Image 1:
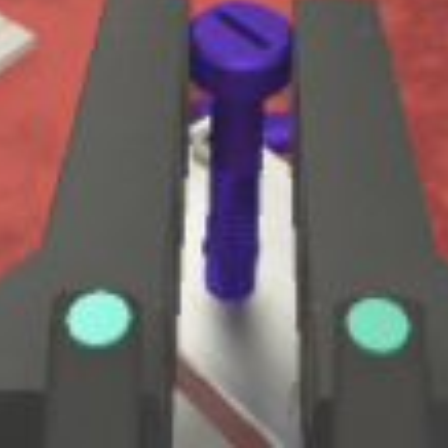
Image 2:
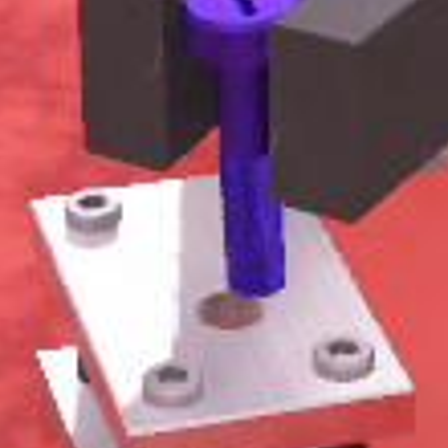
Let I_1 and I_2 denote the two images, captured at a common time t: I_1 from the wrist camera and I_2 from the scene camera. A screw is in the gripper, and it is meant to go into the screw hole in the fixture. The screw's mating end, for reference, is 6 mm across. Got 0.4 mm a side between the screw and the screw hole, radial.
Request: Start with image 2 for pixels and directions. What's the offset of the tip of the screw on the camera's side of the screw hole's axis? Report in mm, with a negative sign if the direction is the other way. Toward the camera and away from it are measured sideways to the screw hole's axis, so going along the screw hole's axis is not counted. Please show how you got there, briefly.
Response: Image 2: tip at (256, 283), screw hole at (230, 310)
Image 1: tip at (230, 282), screw hole at (231, 247)
Let g be the gap along the axis, d the offset away from image 2's camera, and s the offset to the right in image 2
s ≈ 2.6 mm
In image 2 it looks 2.6 mm out along the axis: 0.85 g + 0.53 d = 2.6
In image 1 it looks -3.3 mm out along the axis: 0.73 g - 0.59 d - 0.33 s = -3.3
Solving: g = 0.3 mm, d = 4.5 mm
Answer: -4.5
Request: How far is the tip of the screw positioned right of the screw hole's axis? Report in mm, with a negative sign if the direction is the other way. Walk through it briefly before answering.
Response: Tip at (256, 283), screw hole at (230, 310)
Gap along the axis ≈ 0.2 mm
Pushed straight in, it lands at (256, 285)
Its miss has a component of 26.5 px right
Scale that way ≈ 10.3 px/mm
Offset = 26.5 / 10.3 = 2.6 mm
Answer: 2.6
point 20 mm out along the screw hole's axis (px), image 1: (232, 92)
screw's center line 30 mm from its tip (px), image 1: (241, 37)
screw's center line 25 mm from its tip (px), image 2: (243, 54)
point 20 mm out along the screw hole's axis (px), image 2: (226, 127)
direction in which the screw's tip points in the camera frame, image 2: [0.04, 0.79, 0.61]
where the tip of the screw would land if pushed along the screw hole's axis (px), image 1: (230, 284)
